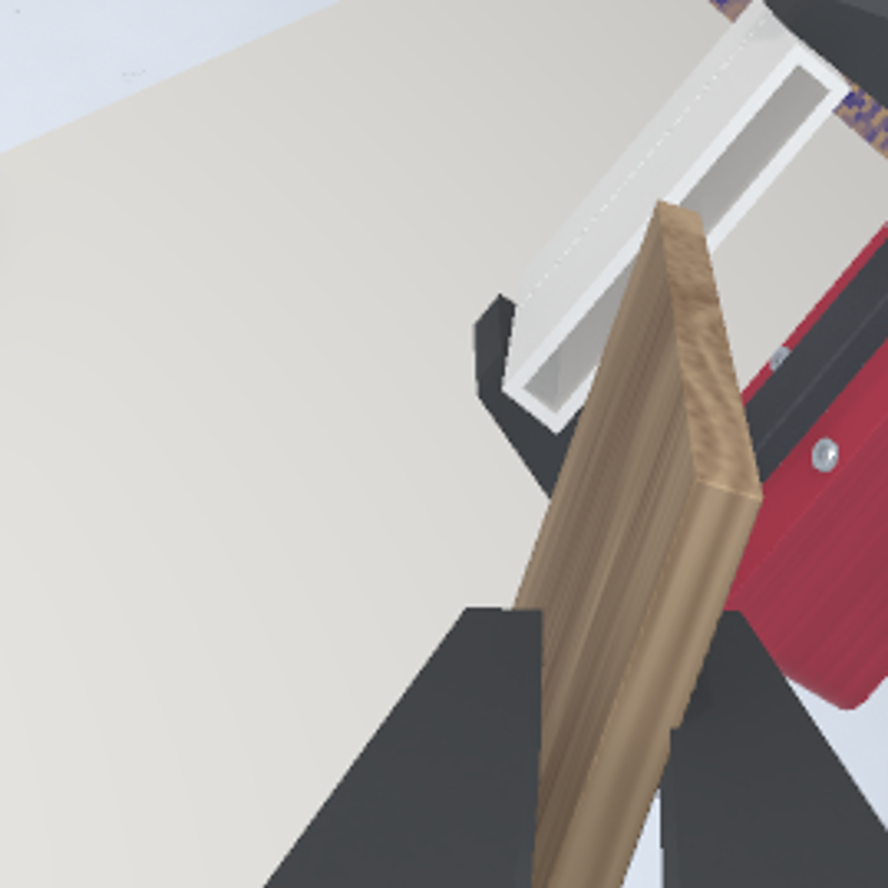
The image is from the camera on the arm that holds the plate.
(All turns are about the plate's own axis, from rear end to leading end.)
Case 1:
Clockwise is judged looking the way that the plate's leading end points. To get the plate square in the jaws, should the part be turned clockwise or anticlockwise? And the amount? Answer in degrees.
18 deg anticlockwise
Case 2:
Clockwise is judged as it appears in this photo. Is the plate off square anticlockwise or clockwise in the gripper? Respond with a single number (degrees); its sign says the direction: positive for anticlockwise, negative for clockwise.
-18
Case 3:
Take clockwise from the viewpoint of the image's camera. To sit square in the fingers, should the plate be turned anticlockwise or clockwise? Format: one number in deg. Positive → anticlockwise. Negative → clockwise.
18
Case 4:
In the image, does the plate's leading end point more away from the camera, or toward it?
Away
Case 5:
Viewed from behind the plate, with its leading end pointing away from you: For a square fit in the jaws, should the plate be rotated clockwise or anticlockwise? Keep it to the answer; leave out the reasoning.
Anticlockwise
